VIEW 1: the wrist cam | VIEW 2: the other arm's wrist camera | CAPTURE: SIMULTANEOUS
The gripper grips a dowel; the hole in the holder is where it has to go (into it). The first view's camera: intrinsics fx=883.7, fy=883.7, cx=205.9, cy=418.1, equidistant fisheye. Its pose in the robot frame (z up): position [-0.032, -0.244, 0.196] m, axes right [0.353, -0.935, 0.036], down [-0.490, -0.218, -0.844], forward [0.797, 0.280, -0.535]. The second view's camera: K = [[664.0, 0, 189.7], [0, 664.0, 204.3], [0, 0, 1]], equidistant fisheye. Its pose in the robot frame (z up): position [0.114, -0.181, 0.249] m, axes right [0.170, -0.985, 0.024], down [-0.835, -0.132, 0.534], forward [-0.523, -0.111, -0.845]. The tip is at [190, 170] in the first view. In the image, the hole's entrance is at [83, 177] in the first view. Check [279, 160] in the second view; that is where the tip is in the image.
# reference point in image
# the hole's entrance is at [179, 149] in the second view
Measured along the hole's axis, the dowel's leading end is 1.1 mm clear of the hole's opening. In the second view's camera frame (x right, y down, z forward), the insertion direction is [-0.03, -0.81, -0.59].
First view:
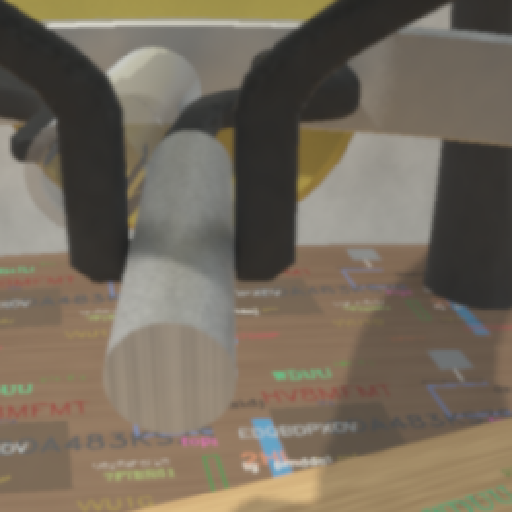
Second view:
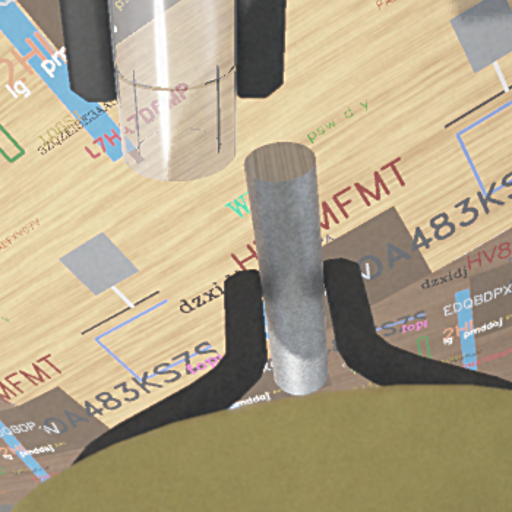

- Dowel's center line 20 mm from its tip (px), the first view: [183, 232]
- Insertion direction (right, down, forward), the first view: [0.16, -0.58, 0.80]
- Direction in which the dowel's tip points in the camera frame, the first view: [0.02, -0.59, 0.81]
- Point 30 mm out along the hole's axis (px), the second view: [186, 296]
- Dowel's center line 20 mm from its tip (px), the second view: [290, 262]
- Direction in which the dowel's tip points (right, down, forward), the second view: [-0.17, -0.80, -0.58]
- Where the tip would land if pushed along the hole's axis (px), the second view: [280, 154]
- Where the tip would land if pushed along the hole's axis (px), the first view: [191, 167]
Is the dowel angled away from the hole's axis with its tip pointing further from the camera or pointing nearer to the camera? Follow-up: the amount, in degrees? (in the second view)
0 degrees
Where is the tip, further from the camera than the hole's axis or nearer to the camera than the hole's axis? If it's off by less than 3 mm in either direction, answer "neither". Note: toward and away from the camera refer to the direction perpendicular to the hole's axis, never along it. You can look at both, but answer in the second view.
neither
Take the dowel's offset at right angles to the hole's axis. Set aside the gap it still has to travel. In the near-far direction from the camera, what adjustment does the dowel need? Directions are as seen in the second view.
Move it farther from the camera.
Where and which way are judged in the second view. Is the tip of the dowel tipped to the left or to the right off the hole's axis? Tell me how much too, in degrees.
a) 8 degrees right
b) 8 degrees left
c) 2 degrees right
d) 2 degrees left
b
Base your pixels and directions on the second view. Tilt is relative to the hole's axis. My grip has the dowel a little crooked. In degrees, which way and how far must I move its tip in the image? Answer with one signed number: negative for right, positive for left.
-8°
